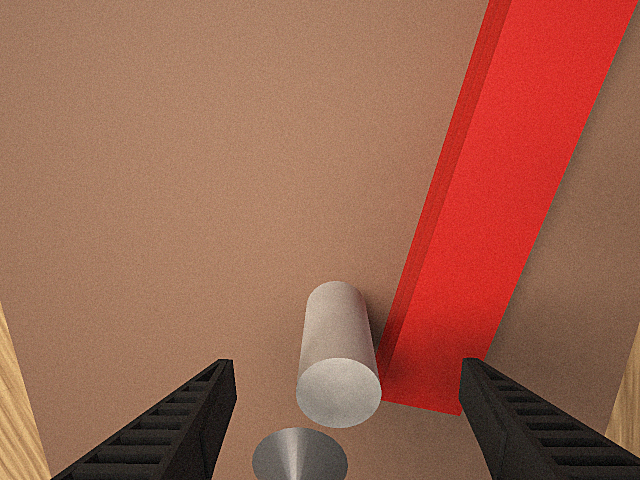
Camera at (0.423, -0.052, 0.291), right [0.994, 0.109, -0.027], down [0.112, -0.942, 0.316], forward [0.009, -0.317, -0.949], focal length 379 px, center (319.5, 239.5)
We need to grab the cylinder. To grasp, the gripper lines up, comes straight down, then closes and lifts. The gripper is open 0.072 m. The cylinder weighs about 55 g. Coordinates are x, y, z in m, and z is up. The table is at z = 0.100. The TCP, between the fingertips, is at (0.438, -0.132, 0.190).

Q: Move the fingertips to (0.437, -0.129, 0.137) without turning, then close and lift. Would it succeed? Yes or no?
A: No
